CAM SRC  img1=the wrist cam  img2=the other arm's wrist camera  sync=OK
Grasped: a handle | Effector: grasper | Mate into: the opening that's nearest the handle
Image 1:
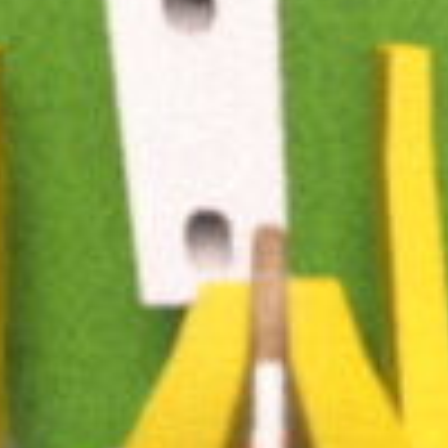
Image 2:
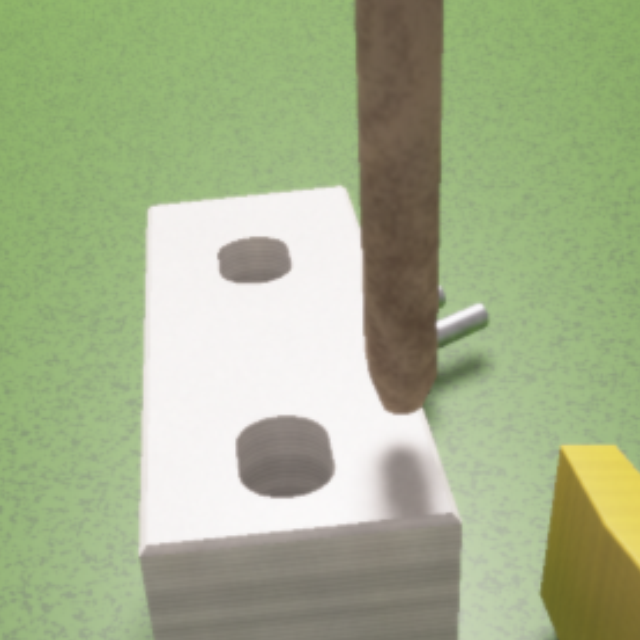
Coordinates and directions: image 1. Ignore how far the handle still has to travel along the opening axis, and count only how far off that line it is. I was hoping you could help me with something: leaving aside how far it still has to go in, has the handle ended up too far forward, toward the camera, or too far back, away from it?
forward
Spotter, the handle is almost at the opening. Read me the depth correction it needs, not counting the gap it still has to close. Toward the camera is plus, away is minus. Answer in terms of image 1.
-2.8 mm
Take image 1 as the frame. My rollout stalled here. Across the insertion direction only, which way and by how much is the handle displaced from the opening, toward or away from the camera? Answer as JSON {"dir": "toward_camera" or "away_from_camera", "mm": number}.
{"dir": "toward_camera", "mm": 2.8}
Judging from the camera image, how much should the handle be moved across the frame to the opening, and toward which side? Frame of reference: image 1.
11.2 mm toward the left
